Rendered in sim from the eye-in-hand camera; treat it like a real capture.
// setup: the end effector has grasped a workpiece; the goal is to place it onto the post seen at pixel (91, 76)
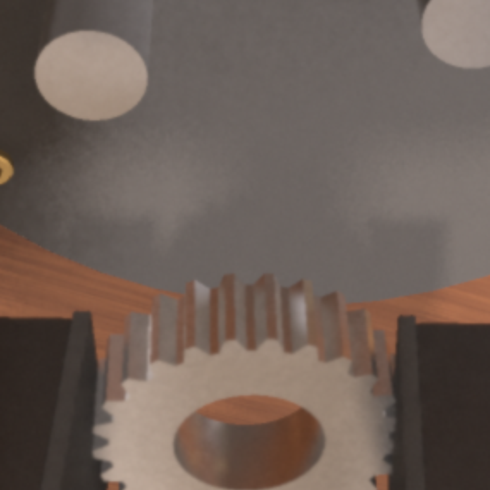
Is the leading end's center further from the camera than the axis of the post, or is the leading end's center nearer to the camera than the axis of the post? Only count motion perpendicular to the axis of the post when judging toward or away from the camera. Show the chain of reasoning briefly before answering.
Leading end at [247, 378], post at [91, 76]
Gap along the axis ≈ 34.3 mm
Pushed straight on, it lands at [244, 130]
Its miss has a component of 45.3 px further from the camera
Scale that way ≈ 7.7 px/mm
Offset = 45.3 / 7.7 = 5.9 mm
Answer: further
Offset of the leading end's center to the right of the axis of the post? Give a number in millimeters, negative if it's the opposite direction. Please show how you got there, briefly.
Leading end at [247, 378], post at [91, 76]
Gap along the axis ≈ 34.3 mm
Pushed straight on, it lands at [244, 130]
Its miss has a component of 155.9 px to the right
Scale that way ≈ 9.81 px/mm
Offset = 155.9 / 9.81 = 15.9 mm
Answer: 15.9
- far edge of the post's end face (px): [91, 120]
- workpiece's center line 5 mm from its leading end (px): [248, 423]
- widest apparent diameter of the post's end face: 113 px
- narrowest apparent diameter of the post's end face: 88 px
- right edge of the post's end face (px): [147, 79]
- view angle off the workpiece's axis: 49 deg
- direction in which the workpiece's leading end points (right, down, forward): [-0.07, -0.65, 0.75]
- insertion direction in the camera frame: [-0.06, -0.64, 0.76]
